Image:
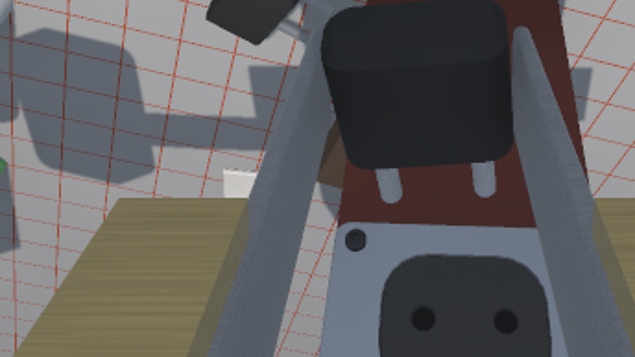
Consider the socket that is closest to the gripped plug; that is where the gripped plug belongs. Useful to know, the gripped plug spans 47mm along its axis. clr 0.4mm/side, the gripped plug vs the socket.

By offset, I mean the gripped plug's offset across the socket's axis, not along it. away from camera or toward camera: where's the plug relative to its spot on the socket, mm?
away from camera, 4 mm

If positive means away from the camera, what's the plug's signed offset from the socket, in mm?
+4 mm

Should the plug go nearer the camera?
Yes

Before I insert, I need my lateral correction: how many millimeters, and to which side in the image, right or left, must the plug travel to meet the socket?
7 mm, right

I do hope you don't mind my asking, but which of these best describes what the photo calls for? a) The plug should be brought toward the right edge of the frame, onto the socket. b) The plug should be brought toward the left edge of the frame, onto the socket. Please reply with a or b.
a

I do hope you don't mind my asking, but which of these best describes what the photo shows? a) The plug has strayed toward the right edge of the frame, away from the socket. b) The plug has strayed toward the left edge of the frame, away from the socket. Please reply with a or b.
b

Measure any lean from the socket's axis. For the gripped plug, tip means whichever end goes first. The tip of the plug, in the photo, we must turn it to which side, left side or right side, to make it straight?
left

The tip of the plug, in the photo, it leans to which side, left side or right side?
right

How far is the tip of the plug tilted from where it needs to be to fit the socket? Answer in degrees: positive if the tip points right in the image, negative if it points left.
+6.3°

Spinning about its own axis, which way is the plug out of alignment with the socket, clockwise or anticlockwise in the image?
It's out anticlockwise.

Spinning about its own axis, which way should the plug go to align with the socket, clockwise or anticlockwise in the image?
It should go clockwise.
